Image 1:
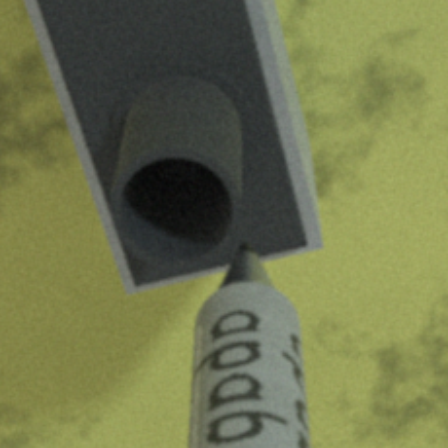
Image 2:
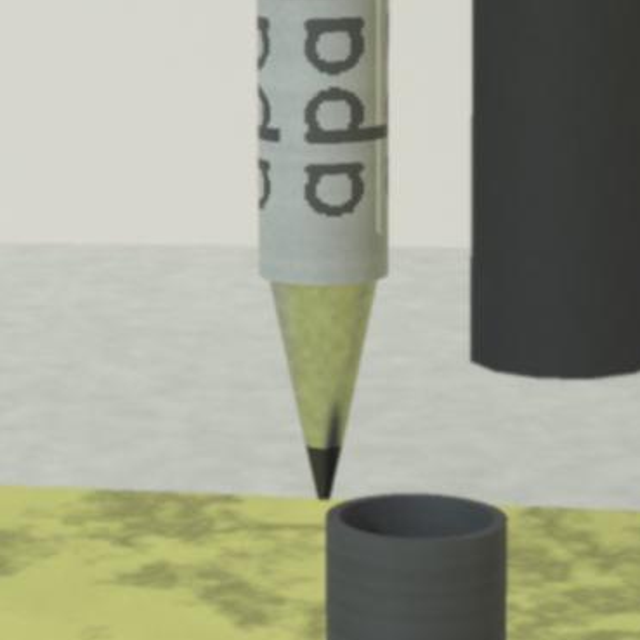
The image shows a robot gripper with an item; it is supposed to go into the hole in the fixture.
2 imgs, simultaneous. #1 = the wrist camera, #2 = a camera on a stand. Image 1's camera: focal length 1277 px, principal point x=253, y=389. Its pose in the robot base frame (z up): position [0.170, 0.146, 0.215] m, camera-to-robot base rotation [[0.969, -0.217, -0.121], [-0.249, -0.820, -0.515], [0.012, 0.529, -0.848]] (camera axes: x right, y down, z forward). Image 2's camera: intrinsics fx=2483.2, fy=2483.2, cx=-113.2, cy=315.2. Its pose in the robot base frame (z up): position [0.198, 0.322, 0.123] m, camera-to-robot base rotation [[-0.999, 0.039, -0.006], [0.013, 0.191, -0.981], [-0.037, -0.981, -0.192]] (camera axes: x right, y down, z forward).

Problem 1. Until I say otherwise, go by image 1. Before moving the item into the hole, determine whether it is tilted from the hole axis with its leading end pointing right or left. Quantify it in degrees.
0.0°
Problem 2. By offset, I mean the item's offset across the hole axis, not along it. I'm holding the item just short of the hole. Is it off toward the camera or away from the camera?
It's off away from the camera.
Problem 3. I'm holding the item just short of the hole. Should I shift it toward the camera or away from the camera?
I should shift it toward the camera.
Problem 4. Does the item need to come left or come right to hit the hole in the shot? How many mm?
Left, 9.9 mm
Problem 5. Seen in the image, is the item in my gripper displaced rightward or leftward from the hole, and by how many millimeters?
Rightward, 9.9 mm
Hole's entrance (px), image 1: x=176, y=210
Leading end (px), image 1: x=245, y=245
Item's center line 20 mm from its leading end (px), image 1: x=247, y=313
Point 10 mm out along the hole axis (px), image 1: x=173, y=241
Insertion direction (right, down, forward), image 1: [-0.01, -0.53, 0.85]
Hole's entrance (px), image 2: x=416, y=516
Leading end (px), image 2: x=324, y=499
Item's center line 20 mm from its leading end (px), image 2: x=323, y=312
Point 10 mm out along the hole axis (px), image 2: x=416, y=421
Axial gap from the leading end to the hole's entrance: 0.2 mm
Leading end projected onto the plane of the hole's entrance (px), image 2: x=324, y=500
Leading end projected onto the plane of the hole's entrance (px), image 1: x=245, y=245
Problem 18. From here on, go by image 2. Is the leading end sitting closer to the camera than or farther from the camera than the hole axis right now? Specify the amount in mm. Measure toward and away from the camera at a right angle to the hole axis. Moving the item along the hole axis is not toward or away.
5.8 mm farther
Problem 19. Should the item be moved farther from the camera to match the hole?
No
